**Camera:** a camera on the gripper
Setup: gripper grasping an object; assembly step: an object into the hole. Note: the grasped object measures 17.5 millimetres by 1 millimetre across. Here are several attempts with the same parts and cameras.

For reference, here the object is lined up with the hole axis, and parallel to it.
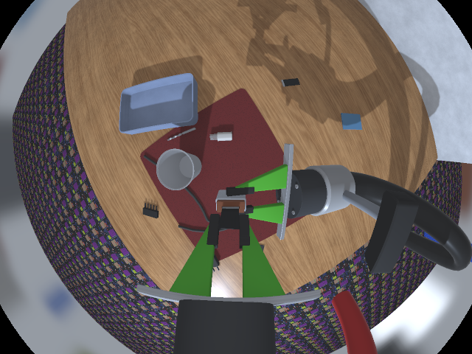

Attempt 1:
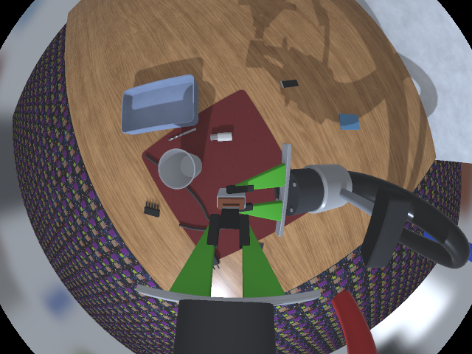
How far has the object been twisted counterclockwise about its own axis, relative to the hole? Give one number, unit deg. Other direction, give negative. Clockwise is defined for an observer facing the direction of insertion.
0
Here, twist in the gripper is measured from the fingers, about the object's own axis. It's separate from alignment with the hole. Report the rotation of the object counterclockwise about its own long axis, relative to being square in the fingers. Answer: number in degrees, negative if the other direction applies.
0
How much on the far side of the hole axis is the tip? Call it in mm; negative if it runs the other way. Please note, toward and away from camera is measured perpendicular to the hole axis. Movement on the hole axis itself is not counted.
-0.1
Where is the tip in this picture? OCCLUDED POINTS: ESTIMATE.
(230, 207)

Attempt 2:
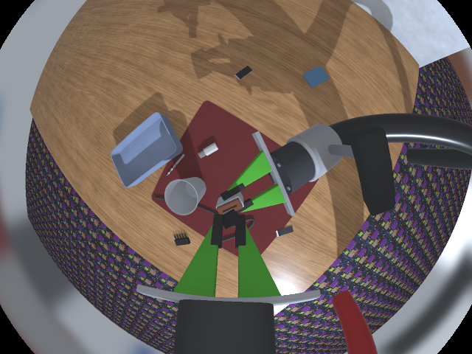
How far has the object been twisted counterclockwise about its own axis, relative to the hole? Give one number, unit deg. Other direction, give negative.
0
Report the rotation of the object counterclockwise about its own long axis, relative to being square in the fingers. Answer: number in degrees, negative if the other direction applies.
29
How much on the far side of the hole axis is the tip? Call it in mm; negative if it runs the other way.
-5.6
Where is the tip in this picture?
(225, 212)

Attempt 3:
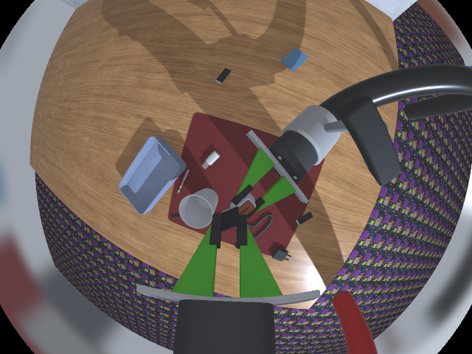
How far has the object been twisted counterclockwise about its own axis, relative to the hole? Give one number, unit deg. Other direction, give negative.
-18
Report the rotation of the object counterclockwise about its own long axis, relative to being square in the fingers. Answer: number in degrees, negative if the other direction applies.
24
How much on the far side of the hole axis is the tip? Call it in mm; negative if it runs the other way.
-15.4
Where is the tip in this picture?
(230, 208)

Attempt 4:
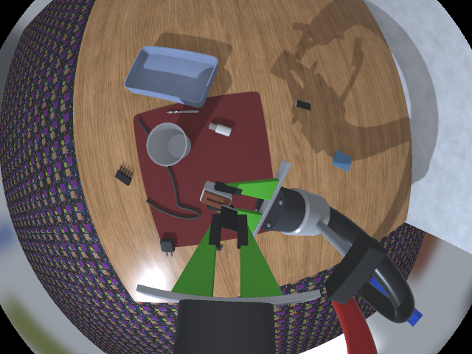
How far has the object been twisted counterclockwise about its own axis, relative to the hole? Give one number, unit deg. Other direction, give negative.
0
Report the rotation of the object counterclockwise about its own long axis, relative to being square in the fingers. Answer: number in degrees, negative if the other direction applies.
-21
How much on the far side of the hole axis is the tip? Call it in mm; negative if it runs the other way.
5.9
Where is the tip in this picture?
(229, 207)

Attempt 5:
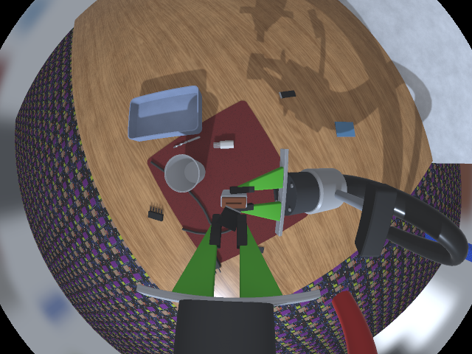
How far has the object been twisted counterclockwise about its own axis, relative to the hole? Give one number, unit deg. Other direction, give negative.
-23
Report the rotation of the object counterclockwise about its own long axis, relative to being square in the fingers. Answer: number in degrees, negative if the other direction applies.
-23
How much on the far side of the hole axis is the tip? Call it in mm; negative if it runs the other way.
-2.3
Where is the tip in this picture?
(233, 209)

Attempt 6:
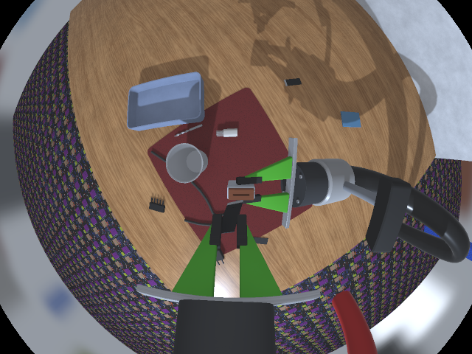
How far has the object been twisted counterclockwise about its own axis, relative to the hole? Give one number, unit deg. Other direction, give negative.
22
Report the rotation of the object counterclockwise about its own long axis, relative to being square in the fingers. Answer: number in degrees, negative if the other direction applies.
24
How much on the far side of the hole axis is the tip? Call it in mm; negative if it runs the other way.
0.5
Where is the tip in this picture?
(235, 201)

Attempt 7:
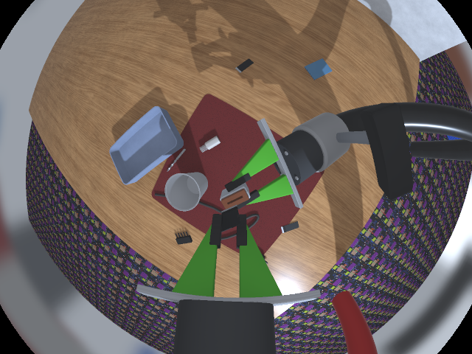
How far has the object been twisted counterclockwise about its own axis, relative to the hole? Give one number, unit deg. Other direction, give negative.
-3
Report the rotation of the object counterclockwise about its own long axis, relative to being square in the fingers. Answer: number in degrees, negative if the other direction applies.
24
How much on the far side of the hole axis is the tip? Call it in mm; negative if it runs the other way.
5.1
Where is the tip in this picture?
(229, 208)
